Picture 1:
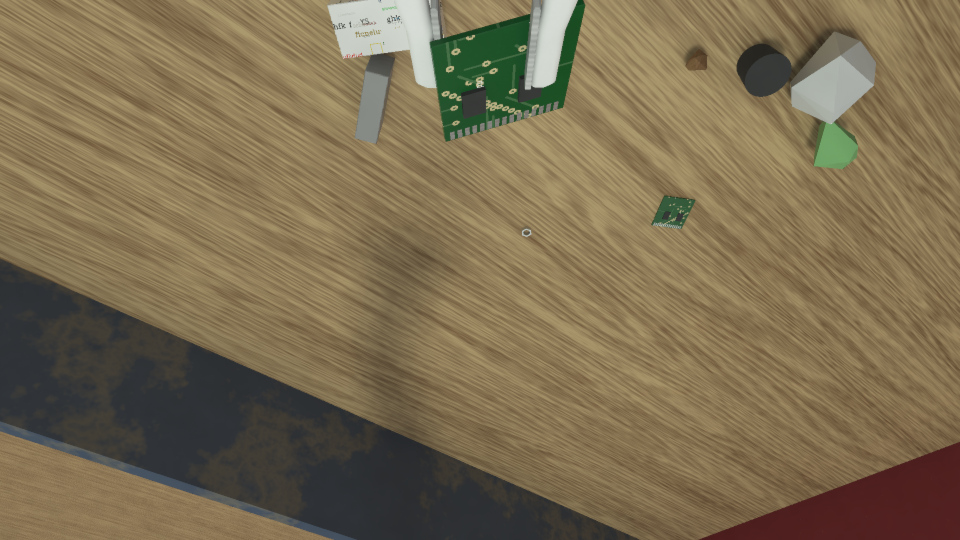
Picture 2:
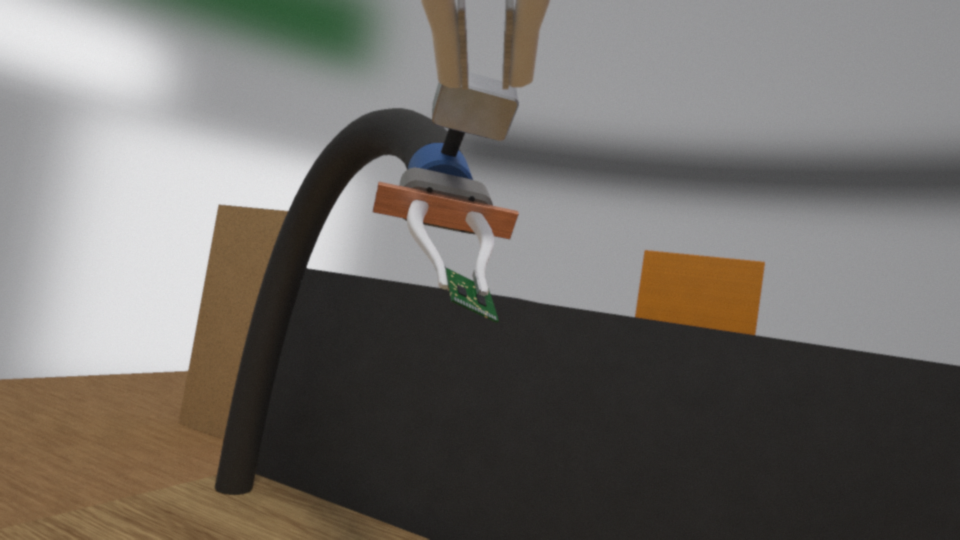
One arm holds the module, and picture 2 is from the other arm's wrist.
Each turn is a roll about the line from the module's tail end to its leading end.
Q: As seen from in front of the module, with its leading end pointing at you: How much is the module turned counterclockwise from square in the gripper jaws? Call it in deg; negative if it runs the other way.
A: -17.7

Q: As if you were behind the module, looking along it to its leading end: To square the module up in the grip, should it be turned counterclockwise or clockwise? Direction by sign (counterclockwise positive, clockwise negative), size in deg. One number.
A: -17.7
